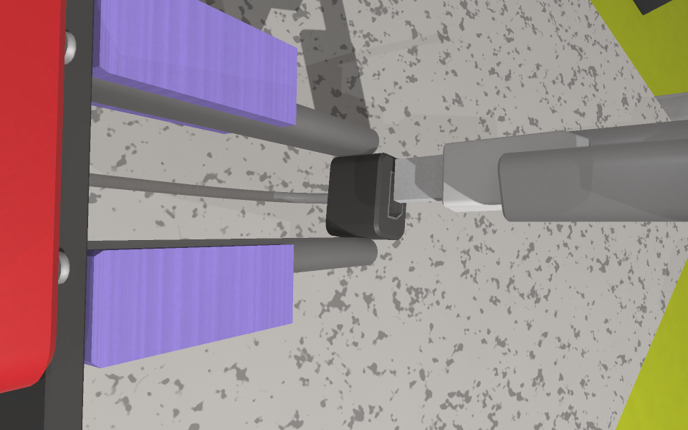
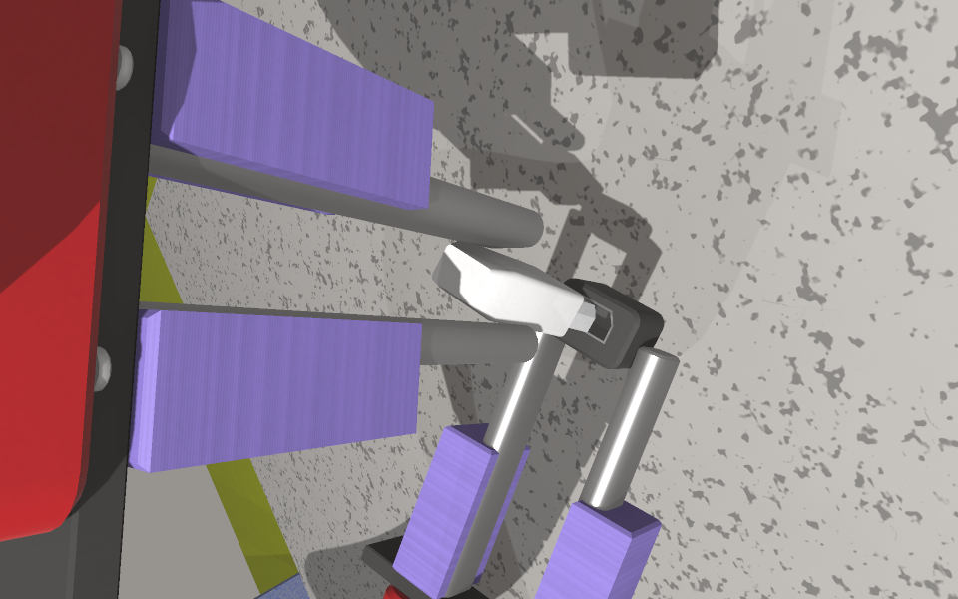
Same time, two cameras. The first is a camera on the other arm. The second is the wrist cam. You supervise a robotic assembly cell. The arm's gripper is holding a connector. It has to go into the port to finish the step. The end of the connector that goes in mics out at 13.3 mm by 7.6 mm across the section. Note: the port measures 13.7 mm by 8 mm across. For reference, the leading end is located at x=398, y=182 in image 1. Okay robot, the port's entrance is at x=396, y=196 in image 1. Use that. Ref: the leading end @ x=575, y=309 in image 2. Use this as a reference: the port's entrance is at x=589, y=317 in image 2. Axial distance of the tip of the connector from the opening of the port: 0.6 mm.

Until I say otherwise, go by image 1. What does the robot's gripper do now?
Tilt the connector's rear end 5° towards the camera, pivoting on its leading end. Move the connector 4 mm down in the image and 1 mm towards the camera. Then push it straight in.
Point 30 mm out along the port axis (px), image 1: x=486, y=193
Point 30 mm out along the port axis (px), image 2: x=536, y=312
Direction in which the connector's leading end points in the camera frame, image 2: [0.55, 0.15, 0.82]
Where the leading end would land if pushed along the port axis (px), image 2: x=576, y=309
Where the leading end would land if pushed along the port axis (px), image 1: x=397, y=182

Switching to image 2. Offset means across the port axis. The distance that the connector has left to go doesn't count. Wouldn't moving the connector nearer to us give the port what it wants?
Yes
